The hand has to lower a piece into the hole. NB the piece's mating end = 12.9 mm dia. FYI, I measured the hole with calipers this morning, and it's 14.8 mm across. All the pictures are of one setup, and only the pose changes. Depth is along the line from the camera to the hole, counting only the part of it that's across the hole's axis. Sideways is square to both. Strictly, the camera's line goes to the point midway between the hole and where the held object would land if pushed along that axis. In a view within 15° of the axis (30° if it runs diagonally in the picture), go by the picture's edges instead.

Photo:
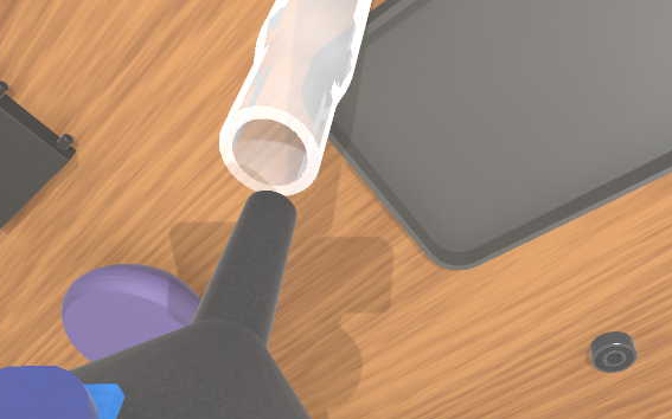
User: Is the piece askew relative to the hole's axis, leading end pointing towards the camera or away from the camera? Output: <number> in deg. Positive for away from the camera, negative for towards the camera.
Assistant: 0
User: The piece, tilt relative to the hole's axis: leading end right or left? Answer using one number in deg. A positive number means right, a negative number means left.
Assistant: 0
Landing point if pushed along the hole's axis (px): (278, 190)

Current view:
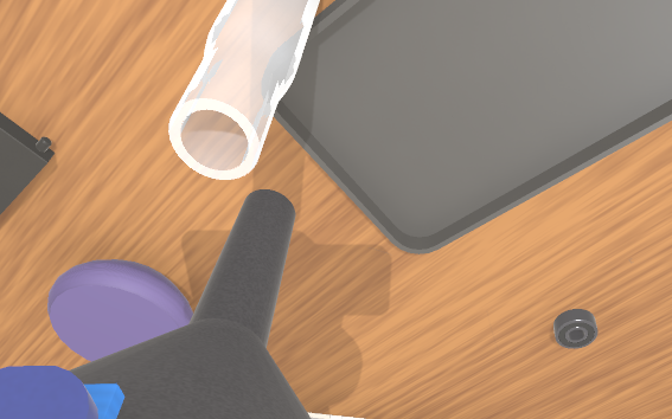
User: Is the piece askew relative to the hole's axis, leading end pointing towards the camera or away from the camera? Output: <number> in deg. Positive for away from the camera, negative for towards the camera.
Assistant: -1
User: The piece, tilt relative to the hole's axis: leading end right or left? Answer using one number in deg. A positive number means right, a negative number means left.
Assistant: 1
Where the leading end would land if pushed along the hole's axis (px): (288, 148)

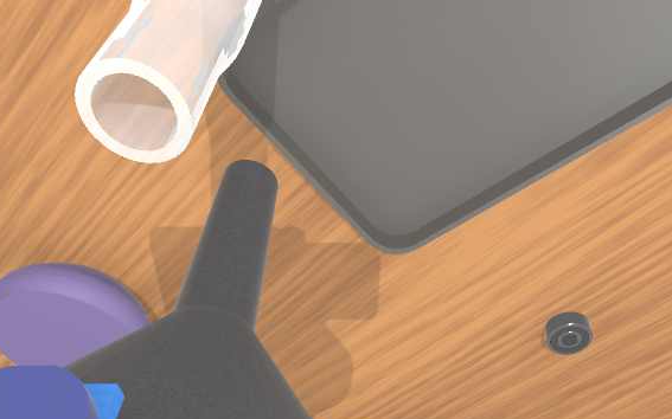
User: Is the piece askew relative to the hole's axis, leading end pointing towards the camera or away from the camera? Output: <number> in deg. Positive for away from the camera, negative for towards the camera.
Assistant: -5
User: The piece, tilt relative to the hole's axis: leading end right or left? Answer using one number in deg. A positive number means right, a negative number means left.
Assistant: -2
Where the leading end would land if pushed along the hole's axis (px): (253, 174)

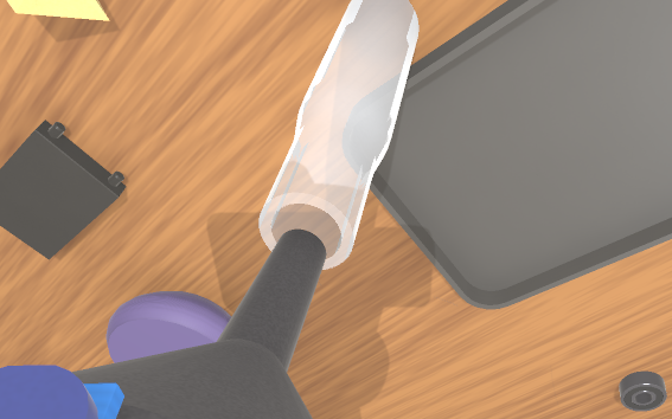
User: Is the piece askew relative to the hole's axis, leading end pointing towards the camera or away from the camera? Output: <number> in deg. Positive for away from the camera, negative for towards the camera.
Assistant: 6
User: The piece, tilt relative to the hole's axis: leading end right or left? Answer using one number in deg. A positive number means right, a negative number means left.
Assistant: 3
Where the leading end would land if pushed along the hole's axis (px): (303, 245)

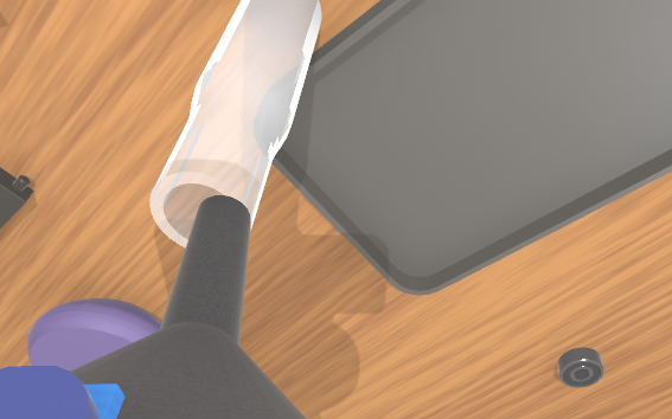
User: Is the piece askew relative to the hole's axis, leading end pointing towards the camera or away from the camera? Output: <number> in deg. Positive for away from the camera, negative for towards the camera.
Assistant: 3
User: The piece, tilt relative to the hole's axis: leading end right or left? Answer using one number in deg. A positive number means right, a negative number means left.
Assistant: -5
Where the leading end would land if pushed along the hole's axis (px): (225, 215)

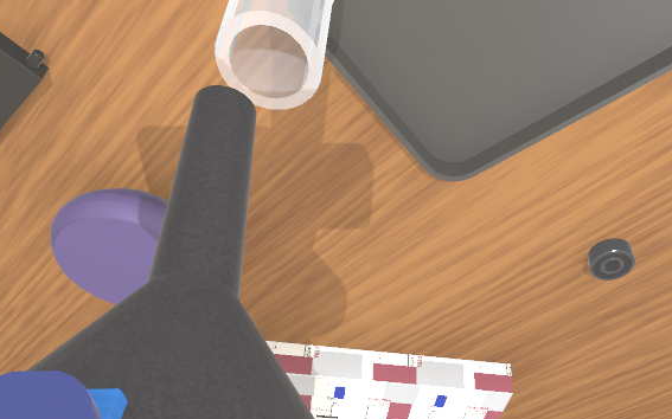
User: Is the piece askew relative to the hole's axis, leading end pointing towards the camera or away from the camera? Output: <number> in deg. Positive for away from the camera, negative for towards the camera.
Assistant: -9
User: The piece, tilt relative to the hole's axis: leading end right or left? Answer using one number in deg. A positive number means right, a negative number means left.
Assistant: -4
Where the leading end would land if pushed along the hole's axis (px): (241, 51)

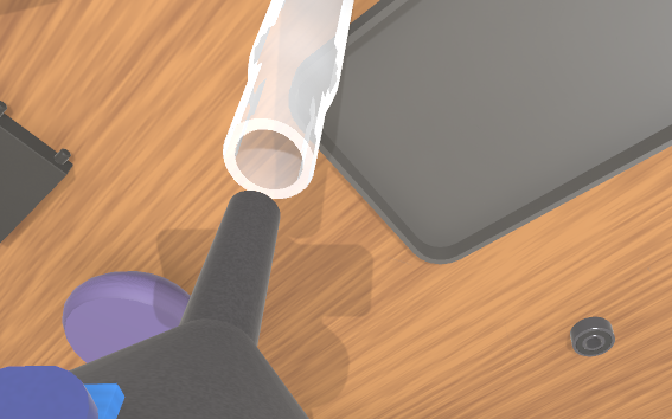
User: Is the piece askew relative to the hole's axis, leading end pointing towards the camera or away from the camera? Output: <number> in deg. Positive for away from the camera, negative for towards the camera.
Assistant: 0
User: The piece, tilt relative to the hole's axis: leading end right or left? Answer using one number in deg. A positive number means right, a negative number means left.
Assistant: 0
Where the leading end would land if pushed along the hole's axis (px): (269, 160)
